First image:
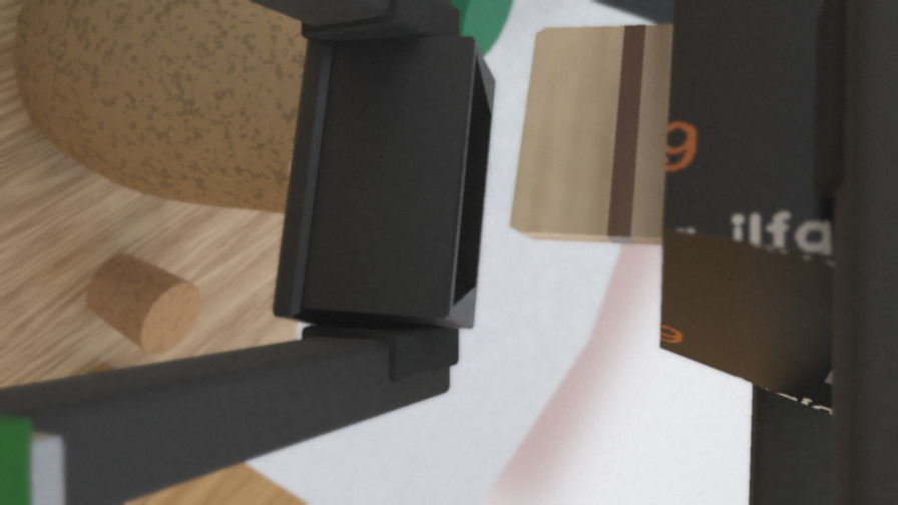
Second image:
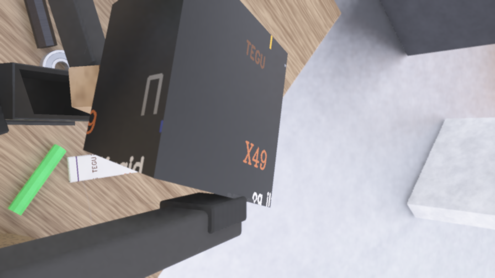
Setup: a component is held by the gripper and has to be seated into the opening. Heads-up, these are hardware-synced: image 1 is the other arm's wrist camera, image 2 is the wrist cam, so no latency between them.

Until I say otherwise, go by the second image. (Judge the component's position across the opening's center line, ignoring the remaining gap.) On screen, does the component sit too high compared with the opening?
No

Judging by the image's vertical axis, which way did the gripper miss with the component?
Down

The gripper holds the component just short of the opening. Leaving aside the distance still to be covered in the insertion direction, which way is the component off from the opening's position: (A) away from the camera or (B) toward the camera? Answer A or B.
A

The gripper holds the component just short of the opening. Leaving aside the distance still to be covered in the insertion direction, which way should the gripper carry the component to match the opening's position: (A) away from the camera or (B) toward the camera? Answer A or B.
B

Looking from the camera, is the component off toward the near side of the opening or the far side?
Far side

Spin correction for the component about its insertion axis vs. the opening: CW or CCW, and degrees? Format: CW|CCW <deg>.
CCW 14.4

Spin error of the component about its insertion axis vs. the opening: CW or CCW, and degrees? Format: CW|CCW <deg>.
CW 14.4

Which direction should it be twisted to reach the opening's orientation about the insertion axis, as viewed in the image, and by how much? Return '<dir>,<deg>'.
counterclockwise,14.4
